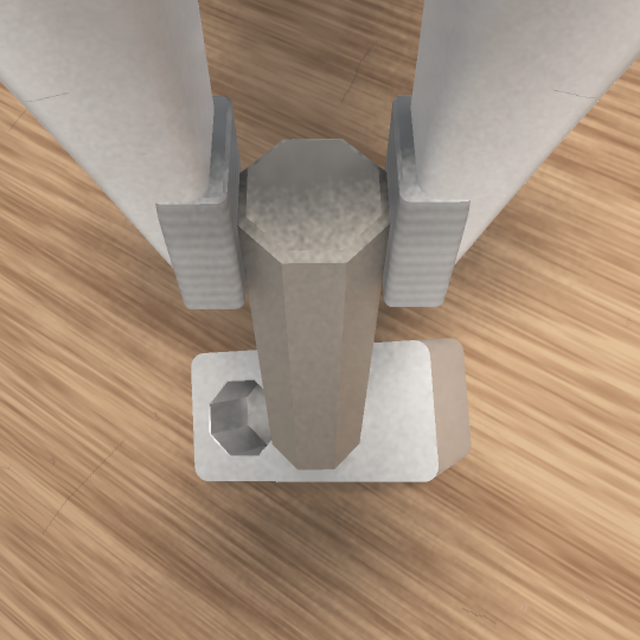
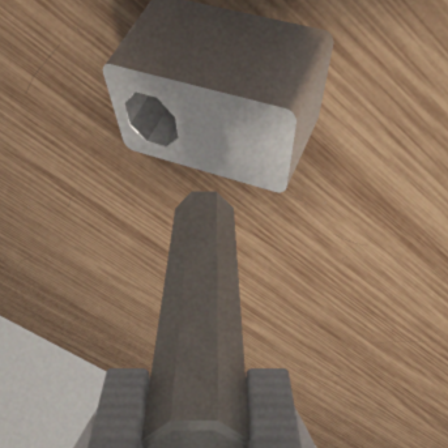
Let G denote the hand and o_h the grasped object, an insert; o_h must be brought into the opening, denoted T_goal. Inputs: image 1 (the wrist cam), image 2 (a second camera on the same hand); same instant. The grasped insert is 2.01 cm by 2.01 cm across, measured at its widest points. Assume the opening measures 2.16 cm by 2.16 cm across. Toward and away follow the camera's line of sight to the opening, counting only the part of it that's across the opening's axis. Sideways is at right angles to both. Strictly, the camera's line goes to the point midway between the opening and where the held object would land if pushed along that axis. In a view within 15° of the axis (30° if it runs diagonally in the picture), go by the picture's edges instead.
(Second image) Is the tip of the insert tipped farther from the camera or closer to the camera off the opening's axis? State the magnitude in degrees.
33° farther

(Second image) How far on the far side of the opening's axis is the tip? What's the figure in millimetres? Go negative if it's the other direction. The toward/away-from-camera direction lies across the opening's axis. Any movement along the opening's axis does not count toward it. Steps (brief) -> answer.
The second image: tip at (204, 218), opening at (151, 121)
The first image: tip at (315, 428), opening at (242, 418)
Let g be the gap along the axis, d the offset away from the second image's camera, and s the offset to the right in the second image
s ≈ 33.6 mm
In the second image it looks 12.9 mm out along the axis: 0.77 g + 0.64 d - 0.07 s = 12.9
In the first image it looks 6.0 mm across the axis (down is positive): 0.78 d + 0.63 s = 6.0
Solving: g = 36.0 mm, d = -19.4 mm
Answer: -19.4
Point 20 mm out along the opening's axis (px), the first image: (207, 426)
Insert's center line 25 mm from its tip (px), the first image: (315, 389)
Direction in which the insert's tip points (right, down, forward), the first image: [-0.01, 0.52, 0.85]
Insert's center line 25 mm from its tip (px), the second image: (203, 256)
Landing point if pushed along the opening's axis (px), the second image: (242, 145)
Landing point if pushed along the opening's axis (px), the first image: (366, 412)

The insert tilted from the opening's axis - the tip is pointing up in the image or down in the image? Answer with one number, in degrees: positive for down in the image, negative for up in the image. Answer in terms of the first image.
19

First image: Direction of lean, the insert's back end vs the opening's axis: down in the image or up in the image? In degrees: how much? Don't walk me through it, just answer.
19° up

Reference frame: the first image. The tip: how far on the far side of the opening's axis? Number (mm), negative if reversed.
-38.1
